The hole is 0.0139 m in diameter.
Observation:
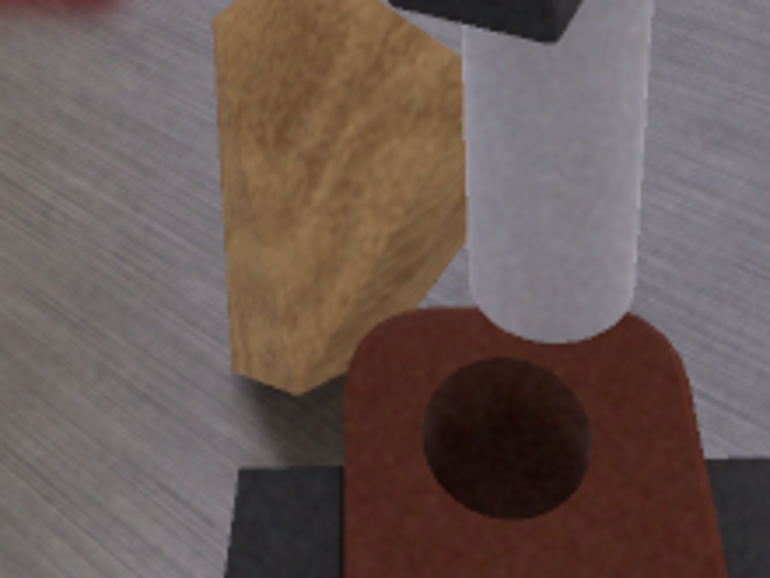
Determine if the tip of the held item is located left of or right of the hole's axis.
Right
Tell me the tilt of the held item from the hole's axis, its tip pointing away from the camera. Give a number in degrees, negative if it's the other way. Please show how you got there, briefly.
If it were straight, the held item would be seen about 33° from end-on
It's seen about 43° from end-on
Its tail end leans 43 - 33 = 10° away from the camera, so its tip points towards the camera
=> -10
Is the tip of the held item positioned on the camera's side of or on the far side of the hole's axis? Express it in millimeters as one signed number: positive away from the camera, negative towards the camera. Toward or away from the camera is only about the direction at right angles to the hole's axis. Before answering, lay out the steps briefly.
Tip at [551, 277], hole at [506, 435]
Gap along the axis ≈ 11.2 mm
Pushed straight in, it lands at [541, 349]
Its miss has a component of 91.1 px away from the camera
Scale that way ≈ 11.04 px/mm
Offset = 91.1 / 11.04 = 8.3 mm
=> 8.3
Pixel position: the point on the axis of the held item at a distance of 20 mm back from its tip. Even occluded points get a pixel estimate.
[554, 82]
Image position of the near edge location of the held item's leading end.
[542, 342]
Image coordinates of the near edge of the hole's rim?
[495, 518]
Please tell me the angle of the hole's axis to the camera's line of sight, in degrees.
26°
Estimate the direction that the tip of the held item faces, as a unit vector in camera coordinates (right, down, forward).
[0.06, 0.84, 0.54]
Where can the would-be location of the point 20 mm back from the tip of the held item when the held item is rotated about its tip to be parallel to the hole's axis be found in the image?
[572, 121]
